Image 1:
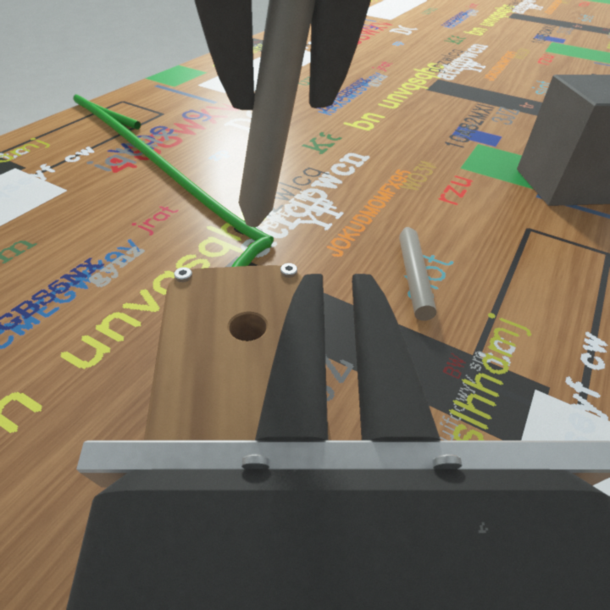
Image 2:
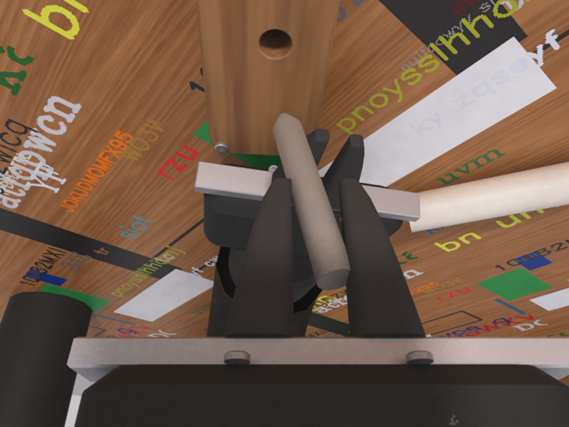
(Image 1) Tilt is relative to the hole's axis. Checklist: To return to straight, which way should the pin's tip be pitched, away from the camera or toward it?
The tip should be pitched 6° away from the camera.
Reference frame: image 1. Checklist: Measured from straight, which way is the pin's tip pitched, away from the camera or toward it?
The tip is pitched 6° toward the camera.
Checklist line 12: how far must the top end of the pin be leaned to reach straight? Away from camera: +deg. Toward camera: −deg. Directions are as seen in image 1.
-6°
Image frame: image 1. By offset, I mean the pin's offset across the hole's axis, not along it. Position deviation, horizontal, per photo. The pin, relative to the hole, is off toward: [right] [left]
Right
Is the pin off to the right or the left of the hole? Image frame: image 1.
It's off to the right.
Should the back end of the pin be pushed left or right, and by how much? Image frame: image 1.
Left, 11°
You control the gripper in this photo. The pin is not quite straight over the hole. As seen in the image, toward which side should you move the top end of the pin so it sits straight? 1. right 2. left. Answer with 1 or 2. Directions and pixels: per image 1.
2
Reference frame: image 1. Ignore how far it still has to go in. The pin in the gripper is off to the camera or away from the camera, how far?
Away from the camera, 1.0 mm.
